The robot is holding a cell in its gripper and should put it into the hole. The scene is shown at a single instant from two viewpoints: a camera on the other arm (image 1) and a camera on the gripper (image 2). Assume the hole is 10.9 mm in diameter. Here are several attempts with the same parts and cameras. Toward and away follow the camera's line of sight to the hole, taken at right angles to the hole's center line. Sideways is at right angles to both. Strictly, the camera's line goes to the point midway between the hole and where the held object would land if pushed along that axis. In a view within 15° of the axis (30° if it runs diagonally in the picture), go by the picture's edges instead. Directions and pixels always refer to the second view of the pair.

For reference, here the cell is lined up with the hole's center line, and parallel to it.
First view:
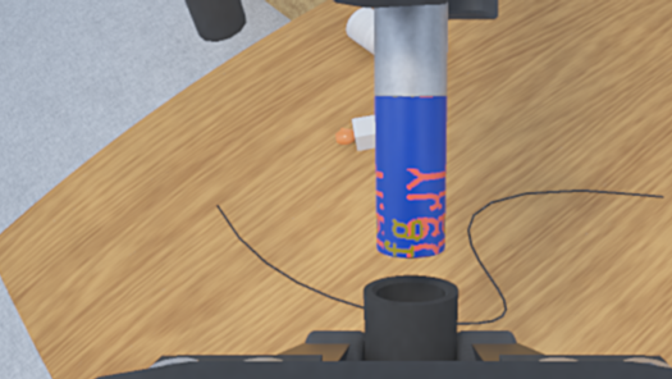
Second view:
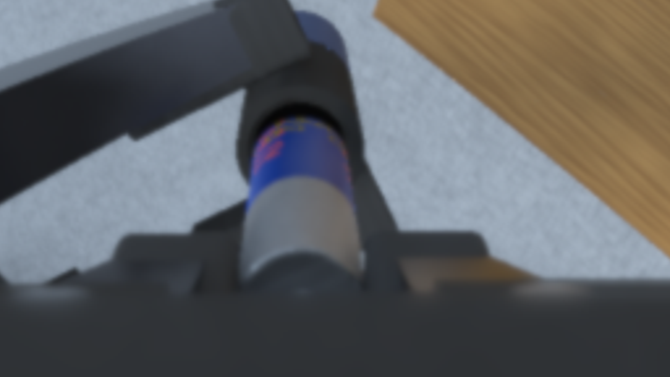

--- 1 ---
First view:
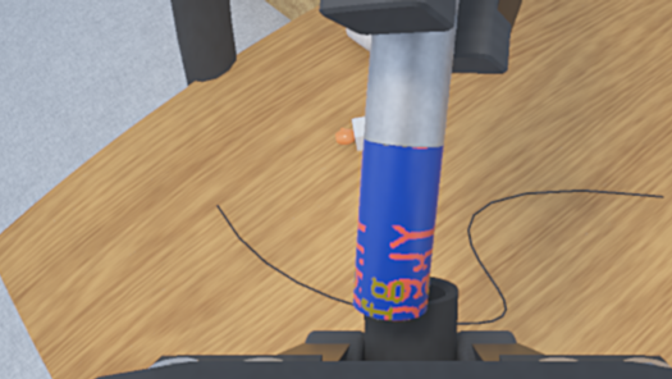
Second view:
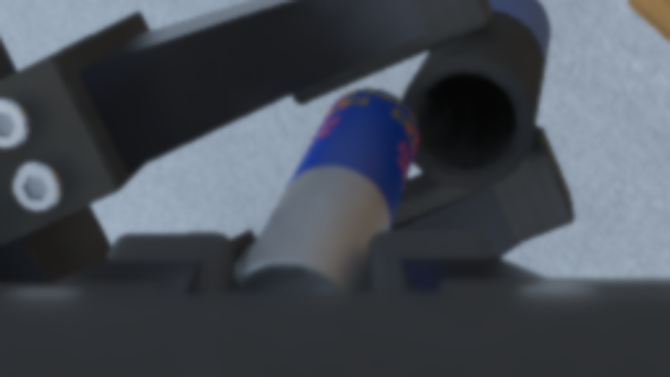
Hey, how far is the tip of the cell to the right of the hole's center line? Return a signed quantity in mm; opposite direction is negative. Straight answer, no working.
-9
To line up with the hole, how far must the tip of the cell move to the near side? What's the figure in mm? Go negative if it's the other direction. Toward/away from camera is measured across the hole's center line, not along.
6
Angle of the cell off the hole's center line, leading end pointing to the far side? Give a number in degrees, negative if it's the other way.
-4
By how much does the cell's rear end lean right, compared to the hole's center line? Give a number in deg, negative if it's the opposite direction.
3
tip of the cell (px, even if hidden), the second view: (371, 132)

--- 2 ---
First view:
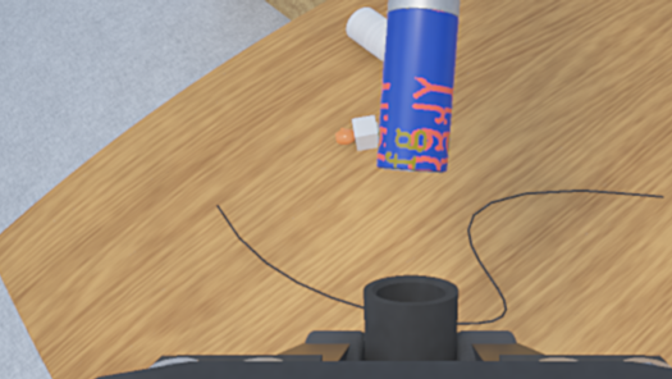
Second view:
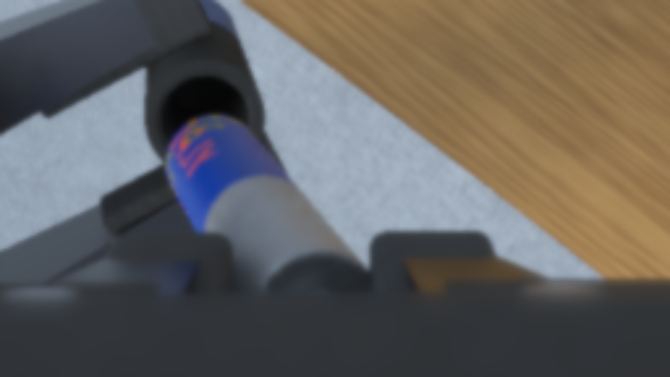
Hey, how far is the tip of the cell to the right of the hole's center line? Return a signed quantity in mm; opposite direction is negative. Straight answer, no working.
0
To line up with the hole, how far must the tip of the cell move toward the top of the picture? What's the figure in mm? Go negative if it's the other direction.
0
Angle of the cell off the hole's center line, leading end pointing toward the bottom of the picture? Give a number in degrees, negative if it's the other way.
-1
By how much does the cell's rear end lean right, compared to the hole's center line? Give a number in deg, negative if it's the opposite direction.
8
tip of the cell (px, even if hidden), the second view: (212, 160)

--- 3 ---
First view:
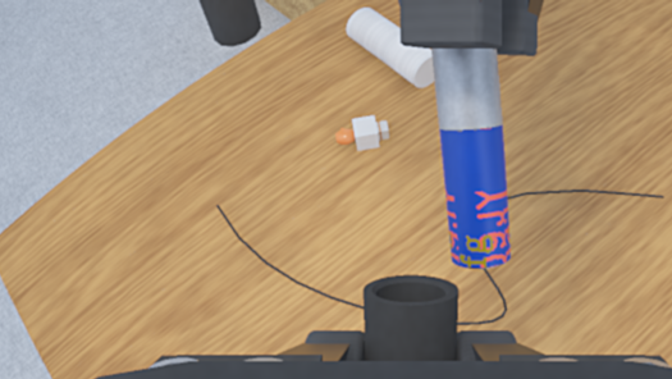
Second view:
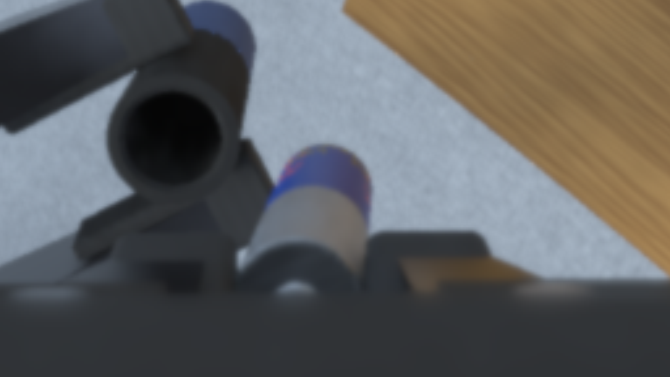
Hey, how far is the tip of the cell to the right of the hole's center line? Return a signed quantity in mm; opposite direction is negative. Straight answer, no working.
18
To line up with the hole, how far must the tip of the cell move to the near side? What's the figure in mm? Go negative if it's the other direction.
3
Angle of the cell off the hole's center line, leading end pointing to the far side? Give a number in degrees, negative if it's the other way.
4
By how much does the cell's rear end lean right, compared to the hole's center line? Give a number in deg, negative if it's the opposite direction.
-5
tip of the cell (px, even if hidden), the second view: (325, 189)

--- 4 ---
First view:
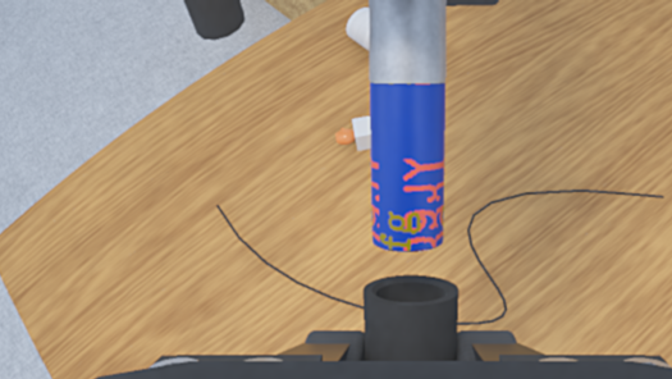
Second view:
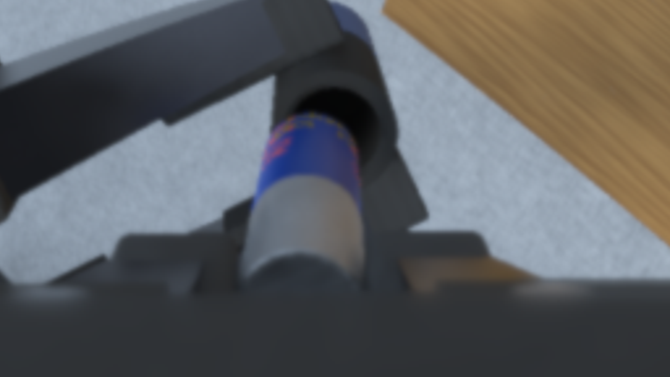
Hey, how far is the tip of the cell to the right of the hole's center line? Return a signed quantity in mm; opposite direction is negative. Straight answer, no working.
-3
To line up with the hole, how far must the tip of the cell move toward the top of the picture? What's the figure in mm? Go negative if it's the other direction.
1
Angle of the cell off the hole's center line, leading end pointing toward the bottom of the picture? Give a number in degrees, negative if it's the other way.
-1
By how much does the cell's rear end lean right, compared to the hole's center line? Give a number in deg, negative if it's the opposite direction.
-2
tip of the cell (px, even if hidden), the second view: (310, 159)

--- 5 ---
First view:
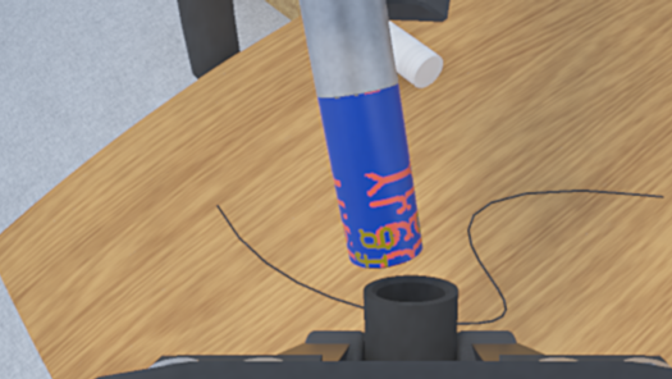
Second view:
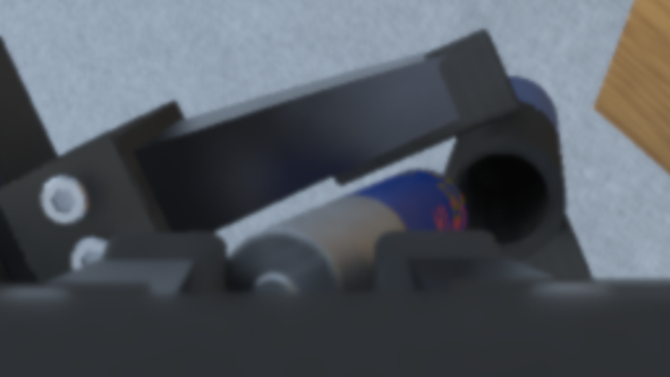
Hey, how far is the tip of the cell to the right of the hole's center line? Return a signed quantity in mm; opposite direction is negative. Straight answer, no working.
-9
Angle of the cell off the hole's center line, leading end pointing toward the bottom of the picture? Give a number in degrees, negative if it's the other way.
4
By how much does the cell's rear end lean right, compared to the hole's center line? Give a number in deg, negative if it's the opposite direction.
-10
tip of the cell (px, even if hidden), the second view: (421, 214)
